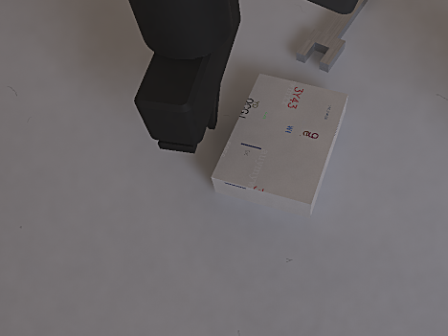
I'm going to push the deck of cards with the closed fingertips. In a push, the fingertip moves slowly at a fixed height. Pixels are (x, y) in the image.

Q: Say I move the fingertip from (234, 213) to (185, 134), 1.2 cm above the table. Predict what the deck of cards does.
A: It slides, and turns clockwise by about 25° (seen from above).
